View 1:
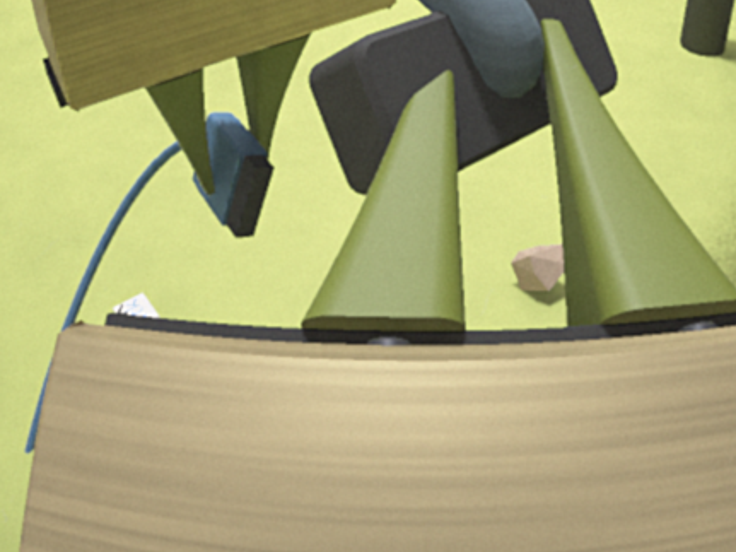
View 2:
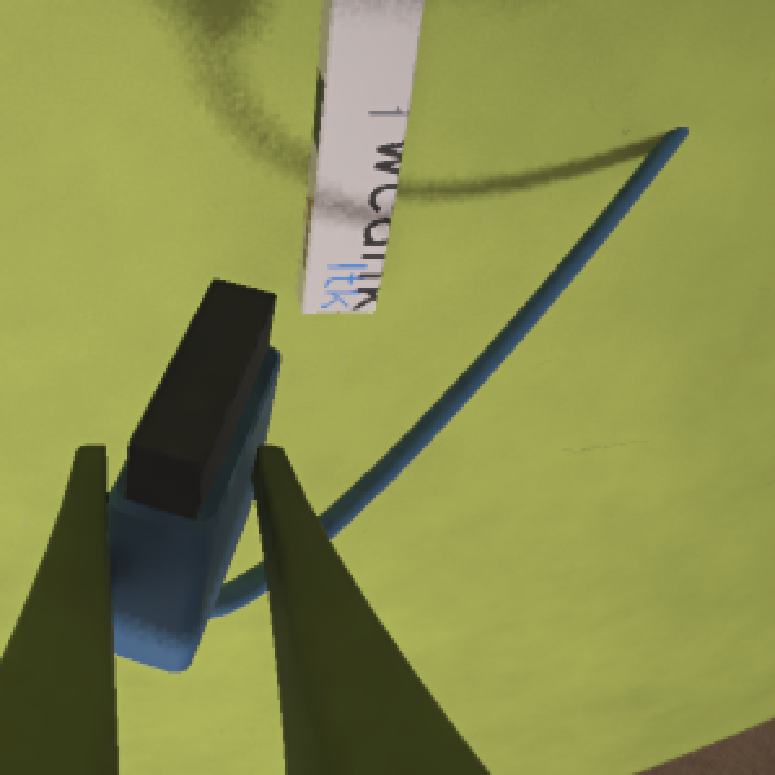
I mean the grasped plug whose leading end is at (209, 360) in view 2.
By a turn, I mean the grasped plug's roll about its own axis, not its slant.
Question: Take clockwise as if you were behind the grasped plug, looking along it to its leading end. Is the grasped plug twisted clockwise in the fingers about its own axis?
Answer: No
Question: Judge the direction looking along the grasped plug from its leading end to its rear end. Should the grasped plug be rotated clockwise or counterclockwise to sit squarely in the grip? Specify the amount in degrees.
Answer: Counterclockwise, 22.1°
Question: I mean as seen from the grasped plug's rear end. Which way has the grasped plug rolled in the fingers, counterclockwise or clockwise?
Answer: Counterclockwise
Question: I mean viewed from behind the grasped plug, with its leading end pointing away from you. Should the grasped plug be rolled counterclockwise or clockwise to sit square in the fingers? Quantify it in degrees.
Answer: Clockwise, 22.1°
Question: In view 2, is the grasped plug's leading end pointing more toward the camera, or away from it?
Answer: Toward
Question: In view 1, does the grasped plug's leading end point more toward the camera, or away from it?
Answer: Toward
